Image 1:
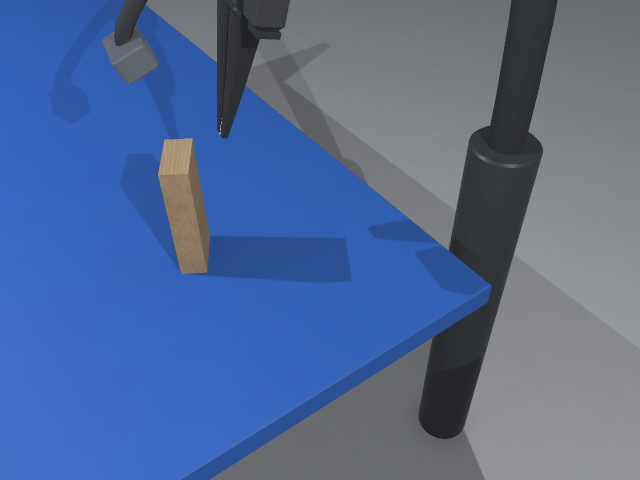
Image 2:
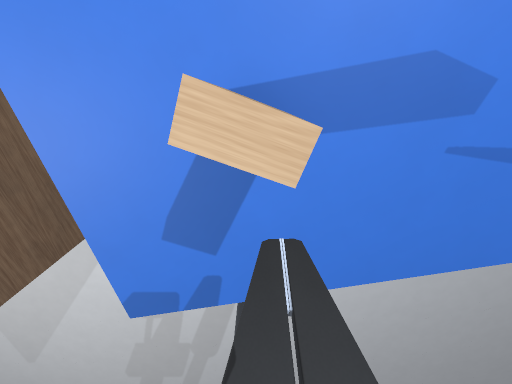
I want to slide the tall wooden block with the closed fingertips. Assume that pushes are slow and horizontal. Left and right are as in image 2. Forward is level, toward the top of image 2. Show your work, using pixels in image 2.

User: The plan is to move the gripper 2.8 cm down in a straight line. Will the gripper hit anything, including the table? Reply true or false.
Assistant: Path of the gripper's tip: [281, 241] to [276, 214]
Height above the table: 12.7 cm to 10.0 cm
Nothing is in the way.
Answer: false
